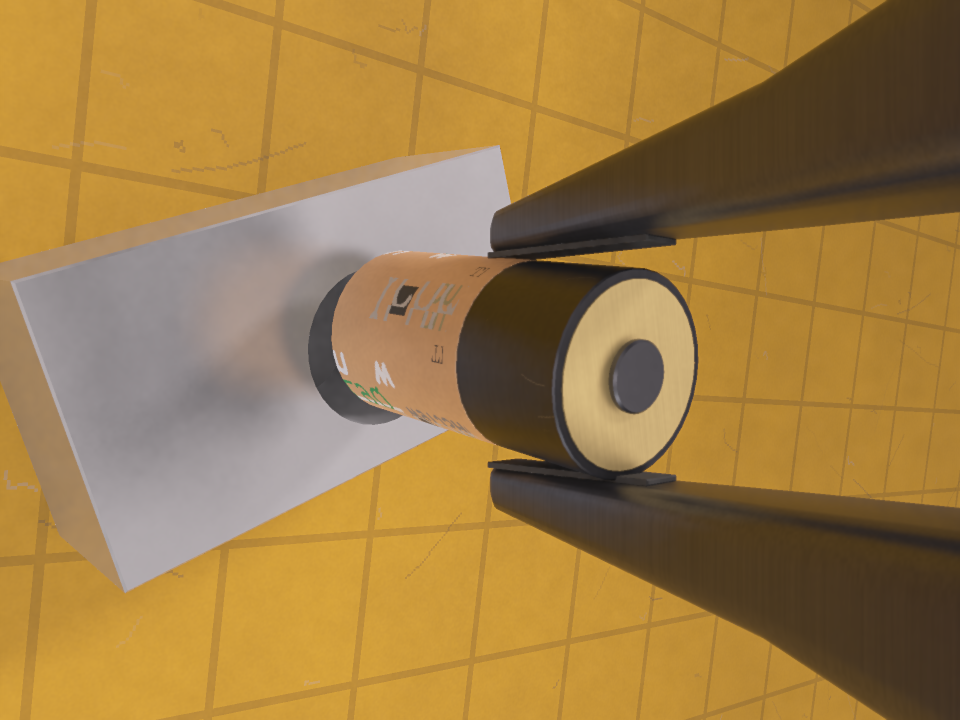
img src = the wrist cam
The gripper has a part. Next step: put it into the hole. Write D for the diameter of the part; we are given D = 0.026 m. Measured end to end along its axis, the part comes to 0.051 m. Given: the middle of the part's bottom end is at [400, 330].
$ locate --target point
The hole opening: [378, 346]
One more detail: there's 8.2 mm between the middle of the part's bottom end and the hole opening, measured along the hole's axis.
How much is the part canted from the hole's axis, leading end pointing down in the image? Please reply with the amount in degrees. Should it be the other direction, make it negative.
-1.8
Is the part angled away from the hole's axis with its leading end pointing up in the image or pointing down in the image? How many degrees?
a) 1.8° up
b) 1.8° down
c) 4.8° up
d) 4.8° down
a
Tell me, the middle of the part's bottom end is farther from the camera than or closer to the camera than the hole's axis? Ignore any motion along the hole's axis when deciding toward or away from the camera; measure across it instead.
closer
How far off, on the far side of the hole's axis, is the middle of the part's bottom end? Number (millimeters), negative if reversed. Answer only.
-2
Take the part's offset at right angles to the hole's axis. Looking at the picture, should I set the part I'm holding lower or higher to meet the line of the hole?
lower
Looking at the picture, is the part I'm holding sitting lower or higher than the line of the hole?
higher
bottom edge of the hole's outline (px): [367, 424]
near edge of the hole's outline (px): [309, 336]
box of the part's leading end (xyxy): [330, 251, 463, 409]
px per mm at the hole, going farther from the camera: 4.9
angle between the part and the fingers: 9.5°
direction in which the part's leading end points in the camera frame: [-0.63, -0.13, 0.77]
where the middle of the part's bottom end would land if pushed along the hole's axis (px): [373, 327]
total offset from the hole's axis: 4 mm
